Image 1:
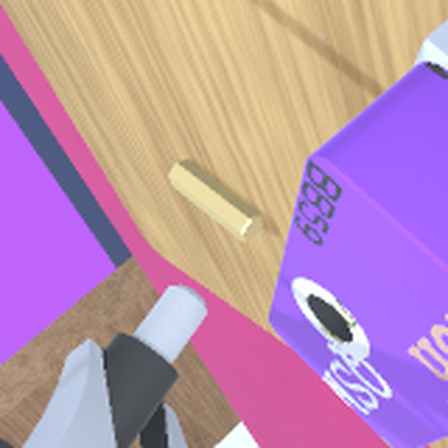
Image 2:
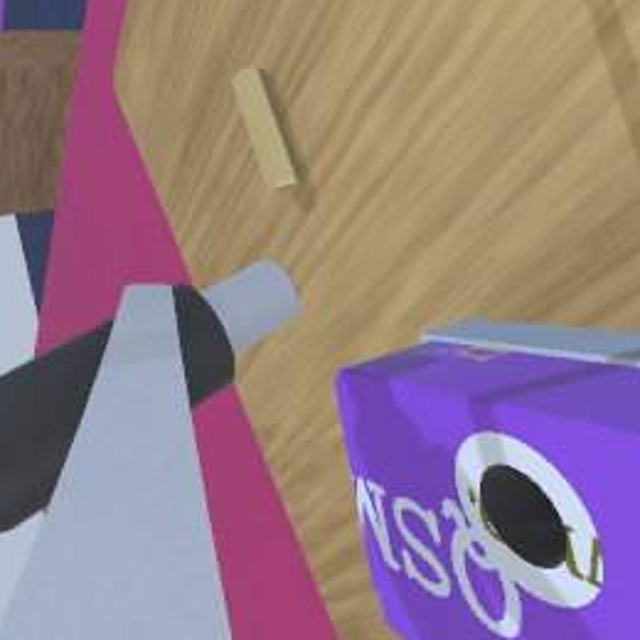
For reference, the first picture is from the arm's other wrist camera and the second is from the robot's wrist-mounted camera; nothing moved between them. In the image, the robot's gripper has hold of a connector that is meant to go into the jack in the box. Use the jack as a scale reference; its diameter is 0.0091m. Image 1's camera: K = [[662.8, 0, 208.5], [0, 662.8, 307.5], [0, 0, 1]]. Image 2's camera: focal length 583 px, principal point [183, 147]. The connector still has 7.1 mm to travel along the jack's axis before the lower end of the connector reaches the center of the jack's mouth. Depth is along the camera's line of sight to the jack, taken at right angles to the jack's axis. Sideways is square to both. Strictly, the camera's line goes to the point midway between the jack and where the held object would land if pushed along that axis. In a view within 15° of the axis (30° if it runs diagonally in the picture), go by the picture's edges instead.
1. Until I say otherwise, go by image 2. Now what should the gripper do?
Swing the connector's tail end 14° toward the top of the picture, pivoting on its tip. Move the connector 29.9 mm toward the bottom of the picture and 14.5 mm to the near side. Then push it straight in.
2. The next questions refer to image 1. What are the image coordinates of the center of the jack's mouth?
[329, 318]
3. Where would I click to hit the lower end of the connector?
[191, 295]
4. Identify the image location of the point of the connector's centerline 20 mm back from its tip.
[127, 383]
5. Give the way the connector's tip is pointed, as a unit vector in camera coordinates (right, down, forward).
[0.55, -0.77, 0.32]
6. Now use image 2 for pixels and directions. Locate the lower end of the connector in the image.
[282, 285]
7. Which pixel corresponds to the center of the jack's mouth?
[521, 514]
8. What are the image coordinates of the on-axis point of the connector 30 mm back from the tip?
[83, 402]
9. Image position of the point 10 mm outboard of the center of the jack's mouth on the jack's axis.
[448, 553]
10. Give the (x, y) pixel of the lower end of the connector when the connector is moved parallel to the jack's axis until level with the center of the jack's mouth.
[324, 275]
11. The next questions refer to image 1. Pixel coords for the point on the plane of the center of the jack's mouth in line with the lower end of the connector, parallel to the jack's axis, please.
[219, 270]
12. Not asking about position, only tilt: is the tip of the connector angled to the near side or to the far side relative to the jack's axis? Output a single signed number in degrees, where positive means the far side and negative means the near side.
+7
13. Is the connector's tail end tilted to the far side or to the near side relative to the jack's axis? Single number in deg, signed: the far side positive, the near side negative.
-7
